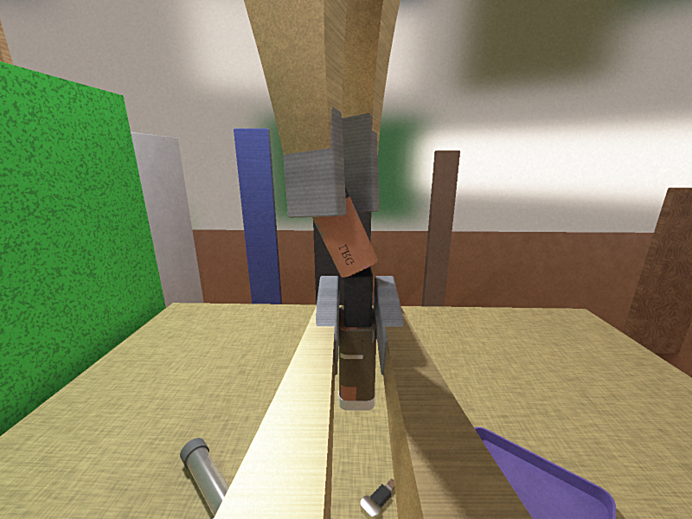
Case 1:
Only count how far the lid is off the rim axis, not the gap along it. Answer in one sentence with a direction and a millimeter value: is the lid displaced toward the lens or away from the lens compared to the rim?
It is displaced 2.3 mm toward the lens.

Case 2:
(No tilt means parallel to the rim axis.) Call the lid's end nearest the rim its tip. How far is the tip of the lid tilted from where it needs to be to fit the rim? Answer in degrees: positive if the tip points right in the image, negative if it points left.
+24°

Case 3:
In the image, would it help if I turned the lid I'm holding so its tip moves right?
No

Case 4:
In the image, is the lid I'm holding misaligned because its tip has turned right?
Yes
